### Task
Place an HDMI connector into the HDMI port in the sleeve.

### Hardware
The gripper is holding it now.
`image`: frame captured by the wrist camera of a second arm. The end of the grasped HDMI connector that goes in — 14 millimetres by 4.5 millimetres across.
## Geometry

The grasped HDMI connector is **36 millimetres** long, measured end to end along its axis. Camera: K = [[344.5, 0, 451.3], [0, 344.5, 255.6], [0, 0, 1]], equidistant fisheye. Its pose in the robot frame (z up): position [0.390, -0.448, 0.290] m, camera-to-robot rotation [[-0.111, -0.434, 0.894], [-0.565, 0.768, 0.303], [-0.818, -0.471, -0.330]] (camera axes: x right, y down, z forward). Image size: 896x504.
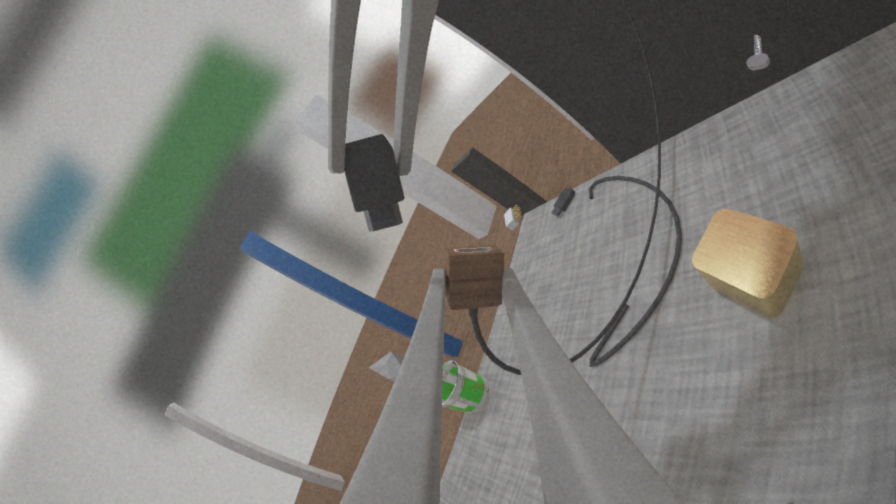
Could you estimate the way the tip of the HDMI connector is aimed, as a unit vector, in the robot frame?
[-0.15, 0.69, -0.71]
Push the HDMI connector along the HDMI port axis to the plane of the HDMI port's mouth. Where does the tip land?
(387, 254)
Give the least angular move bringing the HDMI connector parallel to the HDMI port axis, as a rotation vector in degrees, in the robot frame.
[11, 2, -1]
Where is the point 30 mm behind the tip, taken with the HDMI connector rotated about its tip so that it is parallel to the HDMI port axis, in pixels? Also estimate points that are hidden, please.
(382, 151)
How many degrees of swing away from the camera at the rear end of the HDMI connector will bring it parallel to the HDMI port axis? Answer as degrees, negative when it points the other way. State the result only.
1
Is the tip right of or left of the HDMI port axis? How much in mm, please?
Left, 35.0 mm
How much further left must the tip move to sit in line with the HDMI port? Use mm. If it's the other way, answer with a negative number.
-35.0
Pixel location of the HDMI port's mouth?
(473, 250)
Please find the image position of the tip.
(386, 227)
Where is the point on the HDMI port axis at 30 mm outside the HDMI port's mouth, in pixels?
(473, 176)
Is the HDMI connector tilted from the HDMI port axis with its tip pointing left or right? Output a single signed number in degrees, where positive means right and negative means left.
11
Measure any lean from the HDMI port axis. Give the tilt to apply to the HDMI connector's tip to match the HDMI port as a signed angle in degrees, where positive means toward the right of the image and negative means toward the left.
-11°
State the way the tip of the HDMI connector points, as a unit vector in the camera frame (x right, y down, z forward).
[0.21, 0.93, 0.31]
